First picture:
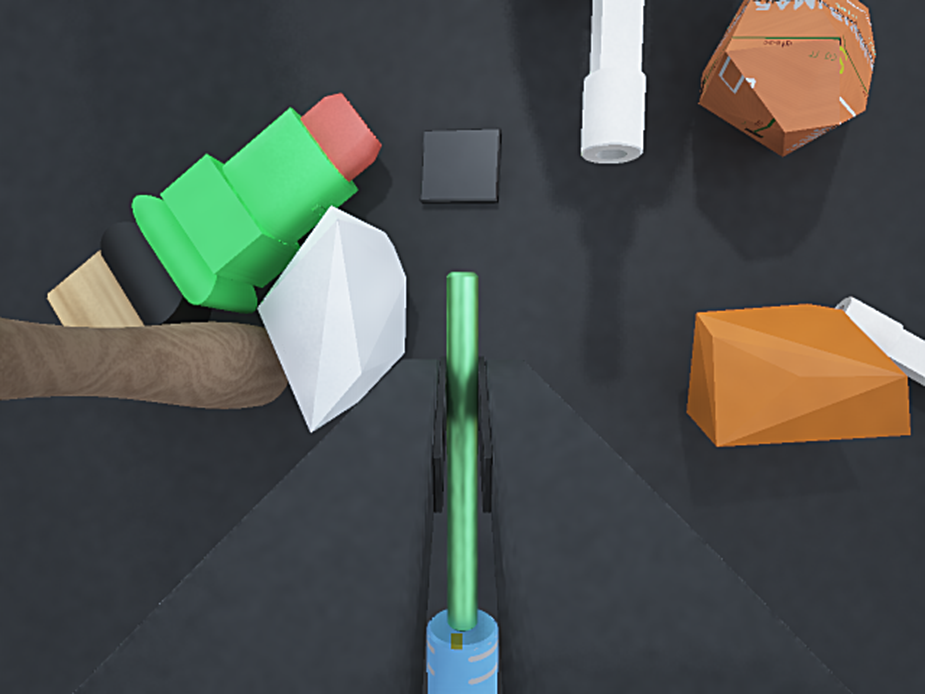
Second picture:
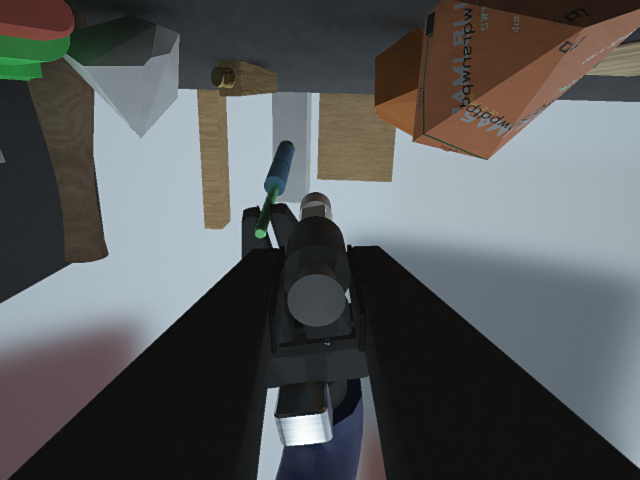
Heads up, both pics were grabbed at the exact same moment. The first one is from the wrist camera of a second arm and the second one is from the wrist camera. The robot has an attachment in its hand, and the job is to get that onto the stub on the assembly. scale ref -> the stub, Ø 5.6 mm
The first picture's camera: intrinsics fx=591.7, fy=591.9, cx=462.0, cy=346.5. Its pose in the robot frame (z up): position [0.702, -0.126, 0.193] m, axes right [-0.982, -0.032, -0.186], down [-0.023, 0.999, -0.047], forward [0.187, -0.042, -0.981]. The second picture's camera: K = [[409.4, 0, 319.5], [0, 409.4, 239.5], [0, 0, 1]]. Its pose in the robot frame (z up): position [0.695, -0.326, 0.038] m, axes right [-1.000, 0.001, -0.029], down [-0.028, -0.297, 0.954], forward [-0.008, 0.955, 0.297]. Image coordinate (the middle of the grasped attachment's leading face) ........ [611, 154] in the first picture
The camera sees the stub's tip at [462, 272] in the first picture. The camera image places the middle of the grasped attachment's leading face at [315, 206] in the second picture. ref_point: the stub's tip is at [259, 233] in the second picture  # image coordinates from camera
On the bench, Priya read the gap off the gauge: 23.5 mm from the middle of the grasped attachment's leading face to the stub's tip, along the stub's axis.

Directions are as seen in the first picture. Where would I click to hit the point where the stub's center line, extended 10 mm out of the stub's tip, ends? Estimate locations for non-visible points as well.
[462, 214]
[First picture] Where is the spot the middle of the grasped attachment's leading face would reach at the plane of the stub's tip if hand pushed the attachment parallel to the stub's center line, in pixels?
[607, 272]
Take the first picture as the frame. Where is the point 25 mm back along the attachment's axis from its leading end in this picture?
[616, 30]
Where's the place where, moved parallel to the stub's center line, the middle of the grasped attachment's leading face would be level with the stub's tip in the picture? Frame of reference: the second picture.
[316, 186]
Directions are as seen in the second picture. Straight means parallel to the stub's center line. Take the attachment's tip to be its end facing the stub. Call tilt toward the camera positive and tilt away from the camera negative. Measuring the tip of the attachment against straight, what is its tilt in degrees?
-8°
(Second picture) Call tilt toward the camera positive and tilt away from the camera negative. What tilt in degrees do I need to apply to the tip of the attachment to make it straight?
+8°
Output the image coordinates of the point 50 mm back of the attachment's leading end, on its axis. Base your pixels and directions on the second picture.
[316, 253]
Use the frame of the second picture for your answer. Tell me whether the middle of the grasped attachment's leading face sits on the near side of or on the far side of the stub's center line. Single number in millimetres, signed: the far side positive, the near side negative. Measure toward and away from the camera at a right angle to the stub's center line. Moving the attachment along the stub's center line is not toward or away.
-28.3
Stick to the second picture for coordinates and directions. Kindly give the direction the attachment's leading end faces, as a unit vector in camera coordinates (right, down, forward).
[-0.01, -0.33, 0.94]
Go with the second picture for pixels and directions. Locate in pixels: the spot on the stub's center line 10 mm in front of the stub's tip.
[256, 243]
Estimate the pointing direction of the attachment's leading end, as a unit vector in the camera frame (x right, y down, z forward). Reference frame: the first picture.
[-0.04, 1.00, -0.01]
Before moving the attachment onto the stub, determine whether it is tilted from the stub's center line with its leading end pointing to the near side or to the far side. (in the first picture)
Near side
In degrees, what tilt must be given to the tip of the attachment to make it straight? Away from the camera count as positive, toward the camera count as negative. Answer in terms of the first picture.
+8°
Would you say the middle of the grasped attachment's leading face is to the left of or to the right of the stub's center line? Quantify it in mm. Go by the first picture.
Right, 27.1 mm
